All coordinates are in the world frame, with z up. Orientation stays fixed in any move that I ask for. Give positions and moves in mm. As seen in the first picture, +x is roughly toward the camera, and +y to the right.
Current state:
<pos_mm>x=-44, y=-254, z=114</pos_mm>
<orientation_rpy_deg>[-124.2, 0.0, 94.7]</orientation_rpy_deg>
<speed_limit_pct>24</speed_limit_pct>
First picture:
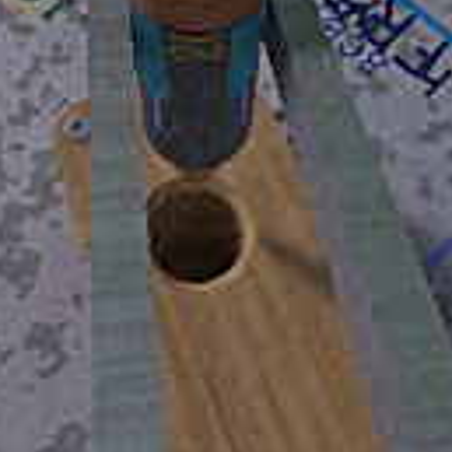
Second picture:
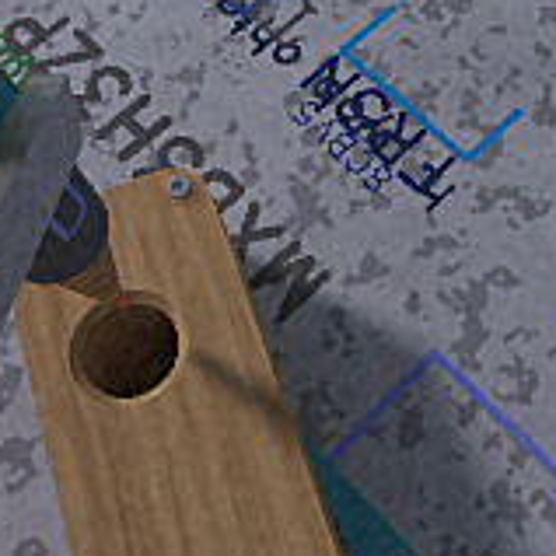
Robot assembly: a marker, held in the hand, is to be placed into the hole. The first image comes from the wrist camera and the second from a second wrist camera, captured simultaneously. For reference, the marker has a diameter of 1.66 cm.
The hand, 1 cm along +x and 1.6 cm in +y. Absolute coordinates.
x=-34, y=-238, z=114
